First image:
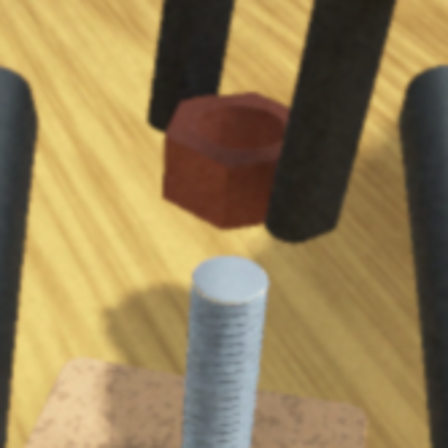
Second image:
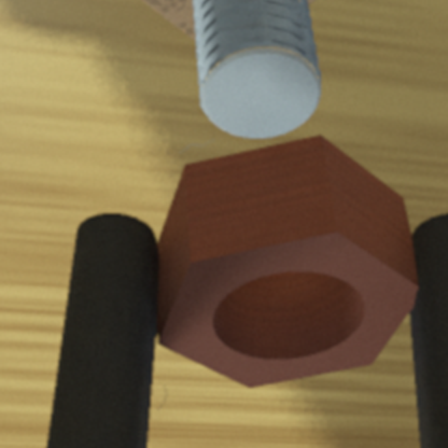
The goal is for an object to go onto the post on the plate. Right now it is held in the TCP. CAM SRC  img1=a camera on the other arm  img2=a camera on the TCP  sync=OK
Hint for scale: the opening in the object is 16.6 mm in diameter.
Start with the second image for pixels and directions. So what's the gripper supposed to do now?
It's lined up and straight, so push it straight on.
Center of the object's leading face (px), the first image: [236, 189]
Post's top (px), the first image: [229, 277]
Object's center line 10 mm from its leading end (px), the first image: [240, 143]
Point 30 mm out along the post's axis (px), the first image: [240, 147]
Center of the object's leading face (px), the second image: [277, 222]
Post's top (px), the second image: [261, 97]
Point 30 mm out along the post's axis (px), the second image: [284, 285]
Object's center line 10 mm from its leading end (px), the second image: [285, 291]
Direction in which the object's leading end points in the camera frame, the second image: [-0.10, -0.81, 0.58]
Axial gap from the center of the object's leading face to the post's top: 20.9 mm
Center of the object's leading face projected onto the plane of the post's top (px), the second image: [261, 97]
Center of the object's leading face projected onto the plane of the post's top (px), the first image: [229, 277]
